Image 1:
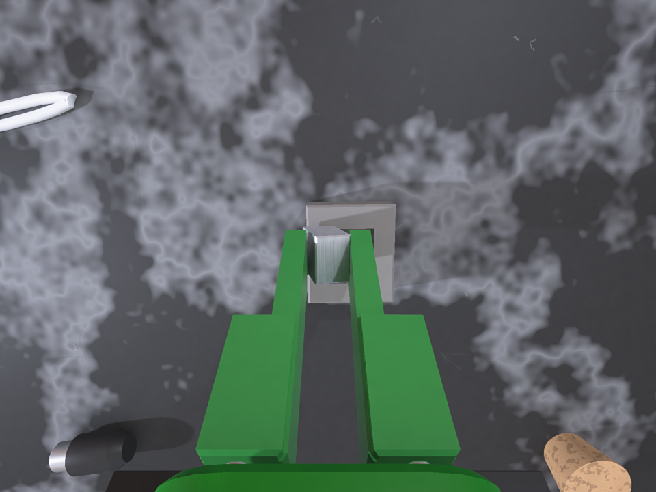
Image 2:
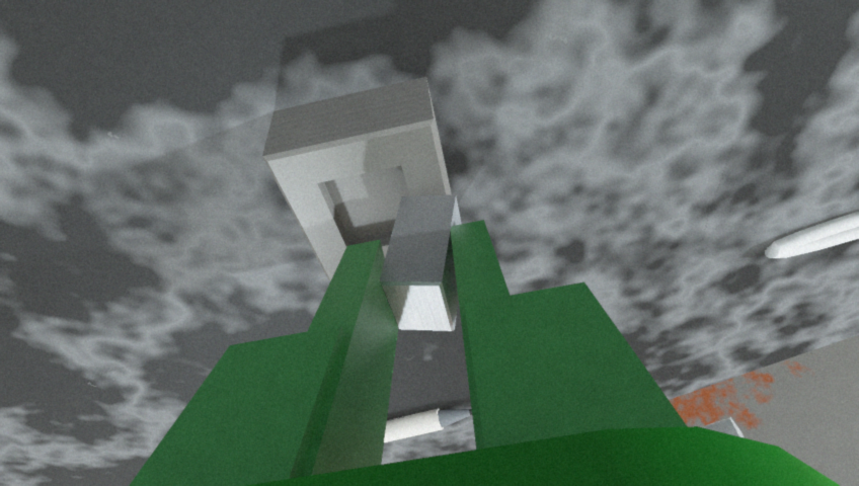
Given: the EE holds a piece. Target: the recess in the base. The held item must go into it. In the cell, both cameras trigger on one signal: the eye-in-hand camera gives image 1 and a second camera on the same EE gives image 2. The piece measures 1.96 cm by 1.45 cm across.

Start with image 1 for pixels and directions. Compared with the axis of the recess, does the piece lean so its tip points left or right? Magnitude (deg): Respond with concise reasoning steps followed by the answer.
Tip at (317, 246)
20 mm back along its center line: (327, 254)
If it were straight, that would be at (316, 255)
The difference has a component of 11.2 px right
At about 2.37 px/mm, that's 11.2 / 2.37 = 4.7 mm
Its back end leans asin(4.7 / 20) = 14° that way, so its tip points left
Final answer: 14° left

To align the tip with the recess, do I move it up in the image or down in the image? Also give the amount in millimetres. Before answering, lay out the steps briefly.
Tip at (317, 246), recess at (351, 256)
Gap along the axis ≈ 1.8 mm
Pushed straight in, it lands at (317, 245)
Its miss has a component of 11.1 px up in the image
Scale that way ≈ 2.01 px/mm
Offset = 11.1 / 2.01 = 5.5 mm
Final answer: 5.5 mm down

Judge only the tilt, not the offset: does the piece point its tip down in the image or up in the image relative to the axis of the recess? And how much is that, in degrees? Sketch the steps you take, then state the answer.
Tip at (317, 246)
20 mm back along its center line: (327, 254)
If it were straight, that would be at (316, 255)
The difference has a component of 0.3 px up in the image
At about 2.31 px/mm, that's 0.3 / 2.31 = 0.1 mm
Its back end leans asin(0.1 / 20) = 0° that way
Final answer: 0°

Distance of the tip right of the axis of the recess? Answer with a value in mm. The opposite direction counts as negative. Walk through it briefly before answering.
Tip at (317, 246), recess at (351, 256)
Gap along the axis ≈ 1.8 mm
Pushed straight in, it lands at (317, 245)
Its miss has a component of 33.2 px left
Scale that way ≈ 2.06 px/mm
Offset = 33.2 / 2.06 = 16.1 mm
Final answer: -16.1

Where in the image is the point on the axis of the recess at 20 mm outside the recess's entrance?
(354, 267)

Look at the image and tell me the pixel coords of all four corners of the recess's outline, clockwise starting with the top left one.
(328, 229), (374, 228), (373, 283), (328, 283)

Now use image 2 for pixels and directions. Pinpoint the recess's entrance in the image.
(373, 212)

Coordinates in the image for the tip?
(435, 220)

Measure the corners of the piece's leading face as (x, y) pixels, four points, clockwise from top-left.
(405, 196), (454, 194), (463, 241), (418, 242)

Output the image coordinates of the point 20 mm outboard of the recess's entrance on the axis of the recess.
(373, 267)

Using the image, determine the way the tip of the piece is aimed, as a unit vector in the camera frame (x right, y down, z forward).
[0.15, -0.73, 0.66]

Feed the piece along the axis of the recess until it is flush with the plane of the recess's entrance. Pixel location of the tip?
(434, 215)

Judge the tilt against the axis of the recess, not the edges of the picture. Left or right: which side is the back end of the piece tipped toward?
Left

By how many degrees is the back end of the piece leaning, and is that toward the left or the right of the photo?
13°, toward the left.
